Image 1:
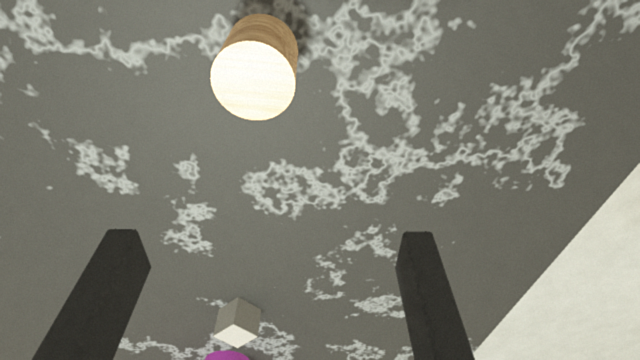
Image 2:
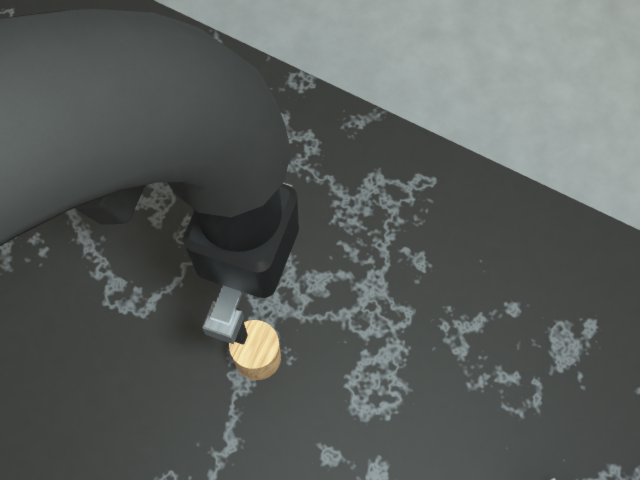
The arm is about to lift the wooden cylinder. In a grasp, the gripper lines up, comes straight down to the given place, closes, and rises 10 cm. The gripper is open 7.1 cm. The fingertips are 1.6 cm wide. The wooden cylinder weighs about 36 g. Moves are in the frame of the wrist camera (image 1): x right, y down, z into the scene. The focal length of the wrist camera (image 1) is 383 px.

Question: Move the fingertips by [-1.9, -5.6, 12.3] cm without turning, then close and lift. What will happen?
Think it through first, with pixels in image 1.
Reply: Open fingertips: [207, 117] and [324, 119]
Their height above the table: 1.8 cm
Way in: clear.
Between the pads: nothing. They close 0.6 cm to the side of it.
Answer: The fingers miss it, and close on air.

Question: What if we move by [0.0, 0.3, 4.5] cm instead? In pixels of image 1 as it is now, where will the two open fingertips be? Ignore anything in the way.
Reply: [197, 233] and [375, 234]

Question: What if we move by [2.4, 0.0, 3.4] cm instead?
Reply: [253, 230] and [443, 231]

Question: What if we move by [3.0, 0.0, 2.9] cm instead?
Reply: [268, 231] and [464, 233]

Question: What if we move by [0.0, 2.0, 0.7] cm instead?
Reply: [157, 307] and [393, 307]

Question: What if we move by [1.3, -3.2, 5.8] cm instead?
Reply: [238, 149] and [400, 151]

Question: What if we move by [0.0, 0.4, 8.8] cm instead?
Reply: [224, 224] and [363, 225]

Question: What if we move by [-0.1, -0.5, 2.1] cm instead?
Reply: [173, 219] and [382, 221]
